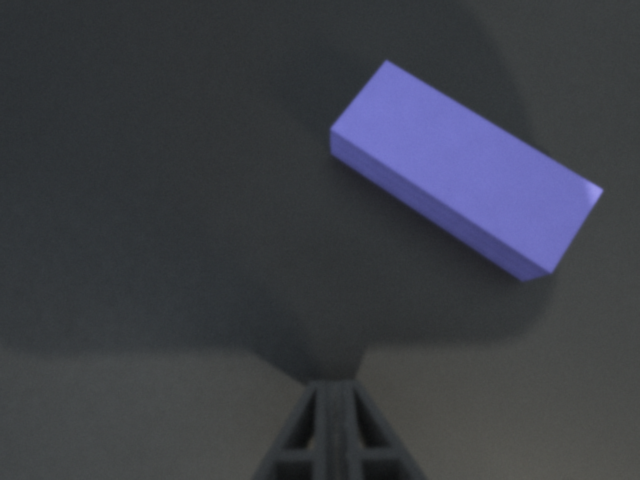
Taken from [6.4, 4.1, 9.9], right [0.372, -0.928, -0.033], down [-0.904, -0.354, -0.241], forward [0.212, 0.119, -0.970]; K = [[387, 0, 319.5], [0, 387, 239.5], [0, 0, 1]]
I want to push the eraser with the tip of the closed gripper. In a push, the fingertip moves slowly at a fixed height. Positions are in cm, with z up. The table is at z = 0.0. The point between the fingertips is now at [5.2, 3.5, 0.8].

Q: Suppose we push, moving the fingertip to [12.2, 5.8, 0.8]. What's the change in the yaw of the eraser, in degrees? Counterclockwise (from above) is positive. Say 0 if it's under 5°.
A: -23

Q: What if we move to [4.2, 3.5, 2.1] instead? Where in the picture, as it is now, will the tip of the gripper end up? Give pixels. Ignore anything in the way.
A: [316, 464]
